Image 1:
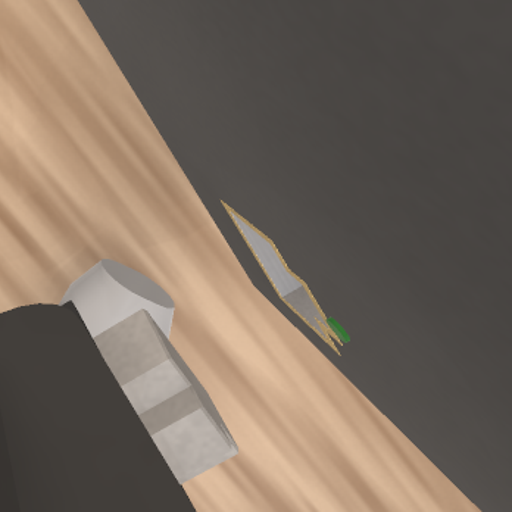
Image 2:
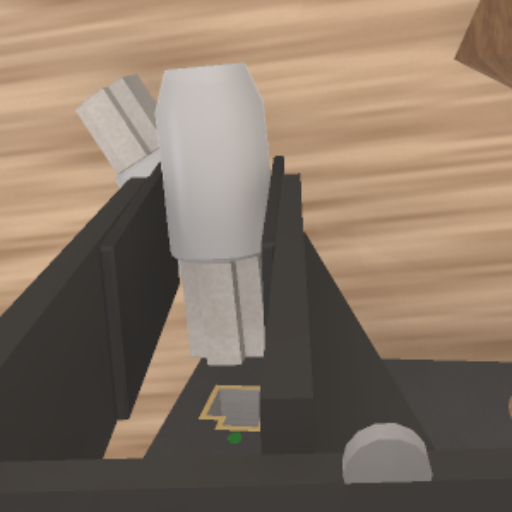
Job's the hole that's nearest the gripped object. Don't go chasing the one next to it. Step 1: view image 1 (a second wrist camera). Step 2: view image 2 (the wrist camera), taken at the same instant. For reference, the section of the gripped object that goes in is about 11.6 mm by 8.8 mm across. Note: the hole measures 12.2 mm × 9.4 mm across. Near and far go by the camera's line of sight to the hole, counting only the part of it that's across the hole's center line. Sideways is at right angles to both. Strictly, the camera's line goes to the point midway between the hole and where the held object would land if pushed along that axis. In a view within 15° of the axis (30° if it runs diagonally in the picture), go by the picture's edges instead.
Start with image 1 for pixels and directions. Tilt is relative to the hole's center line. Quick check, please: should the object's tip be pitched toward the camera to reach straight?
No
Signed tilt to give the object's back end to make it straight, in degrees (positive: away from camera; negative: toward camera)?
-4.0°
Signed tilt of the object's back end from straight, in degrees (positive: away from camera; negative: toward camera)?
+4.0°
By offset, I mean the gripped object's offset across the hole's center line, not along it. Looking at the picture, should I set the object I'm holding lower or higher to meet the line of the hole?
higher
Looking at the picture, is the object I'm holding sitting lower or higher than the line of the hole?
lower
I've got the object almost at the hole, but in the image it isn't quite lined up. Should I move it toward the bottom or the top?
top
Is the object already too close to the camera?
Yes
